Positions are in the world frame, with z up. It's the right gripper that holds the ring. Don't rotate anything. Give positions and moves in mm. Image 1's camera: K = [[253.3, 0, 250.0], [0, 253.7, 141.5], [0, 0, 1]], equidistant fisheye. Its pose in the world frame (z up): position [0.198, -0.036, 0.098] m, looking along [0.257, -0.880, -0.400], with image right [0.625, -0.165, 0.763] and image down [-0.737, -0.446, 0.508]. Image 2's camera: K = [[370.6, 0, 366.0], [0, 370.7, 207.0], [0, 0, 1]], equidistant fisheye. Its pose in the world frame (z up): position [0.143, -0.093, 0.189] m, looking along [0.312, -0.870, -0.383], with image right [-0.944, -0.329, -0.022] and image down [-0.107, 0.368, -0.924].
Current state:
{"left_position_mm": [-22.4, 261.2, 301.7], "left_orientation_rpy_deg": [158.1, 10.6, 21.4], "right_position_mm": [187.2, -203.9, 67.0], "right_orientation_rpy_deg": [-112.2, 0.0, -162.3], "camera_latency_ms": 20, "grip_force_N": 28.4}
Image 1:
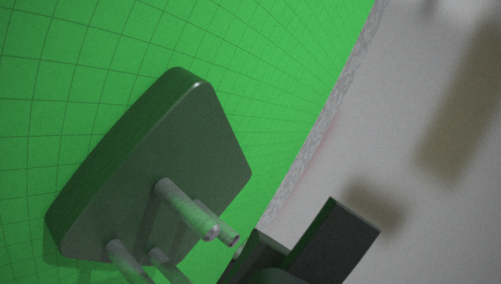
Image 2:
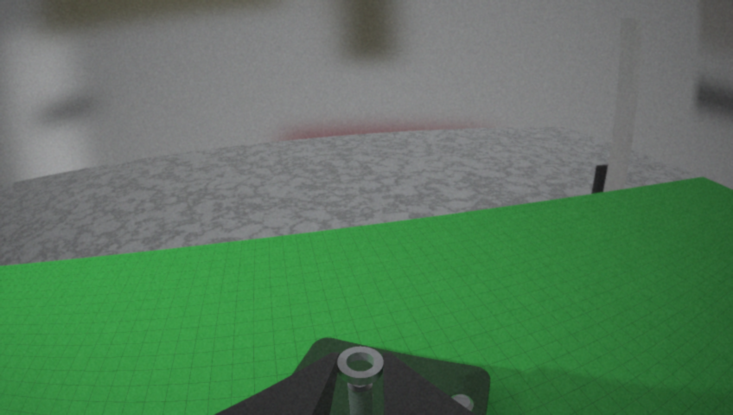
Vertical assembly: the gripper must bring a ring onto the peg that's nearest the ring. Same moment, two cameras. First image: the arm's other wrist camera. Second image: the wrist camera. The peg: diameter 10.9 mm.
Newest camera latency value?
20 ms
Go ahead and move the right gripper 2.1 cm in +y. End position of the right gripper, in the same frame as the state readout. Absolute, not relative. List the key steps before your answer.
Now at [187.2, -203.9, 67.0]
Move by [0.0, 21.0, 0.0]
x: 187.2 + 0.0 = 187.2
y: -203.9 + 21.0 = -182.9
z: 67.0 + 0.0 = 67.0
Final answer: [187.2, -182.9, 67.0]
